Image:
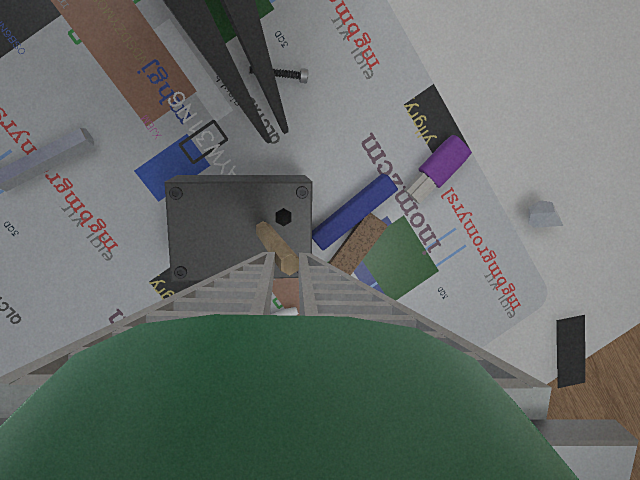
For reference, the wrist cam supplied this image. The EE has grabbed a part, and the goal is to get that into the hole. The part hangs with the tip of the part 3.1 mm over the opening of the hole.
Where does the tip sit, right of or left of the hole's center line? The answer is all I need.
Left

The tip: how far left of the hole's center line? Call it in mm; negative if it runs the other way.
10.7
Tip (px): [263, 229]
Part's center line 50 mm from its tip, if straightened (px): [265, 253]

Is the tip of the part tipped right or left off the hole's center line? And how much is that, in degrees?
Left, 7°
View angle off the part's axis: 14°
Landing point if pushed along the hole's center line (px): [263, 227]
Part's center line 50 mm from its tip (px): [280, 252]

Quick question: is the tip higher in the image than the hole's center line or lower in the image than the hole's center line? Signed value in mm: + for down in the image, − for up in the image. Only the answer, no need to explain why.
5.3

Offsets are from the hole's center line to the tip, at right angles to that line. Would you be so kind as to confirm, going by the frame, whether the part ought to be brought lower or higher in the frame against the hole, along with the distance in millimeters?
Higher, 5.3 mm
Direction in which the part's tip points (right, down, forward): [-0.26, -0.21, 0.94]
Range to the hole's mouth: 24.2 cm
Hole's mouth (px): [283, 217]
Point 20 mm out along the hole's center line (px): [285, 224]
